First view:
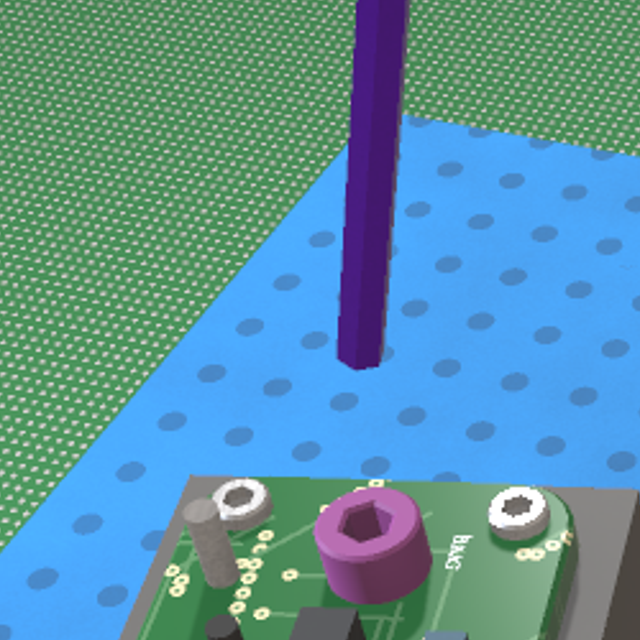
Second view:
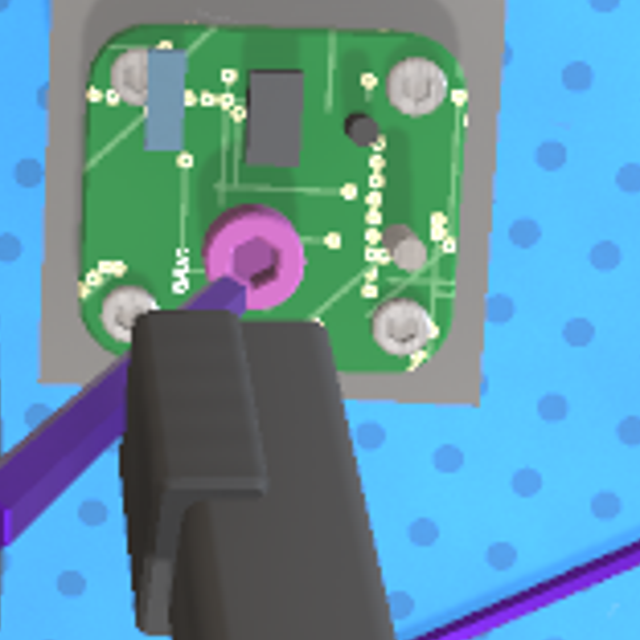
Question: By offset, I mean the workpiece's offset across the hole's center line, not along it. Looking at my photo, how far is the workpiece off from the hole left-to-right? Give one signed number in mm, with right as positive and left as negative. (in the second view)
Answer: -4 mm

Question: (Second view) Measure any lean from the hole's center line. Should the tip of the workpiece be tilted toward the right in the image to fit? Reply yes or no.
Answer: no

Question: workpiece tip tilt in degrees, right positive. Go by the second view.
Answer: 15

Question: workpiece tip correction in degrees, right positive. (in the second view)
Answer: -15

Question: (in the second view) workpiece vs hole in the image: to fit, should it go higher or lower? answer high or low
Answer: low

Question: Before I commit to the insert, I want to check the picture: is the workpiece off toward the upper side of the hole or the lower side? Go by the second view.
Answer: It's off toward the upper side in the picture.
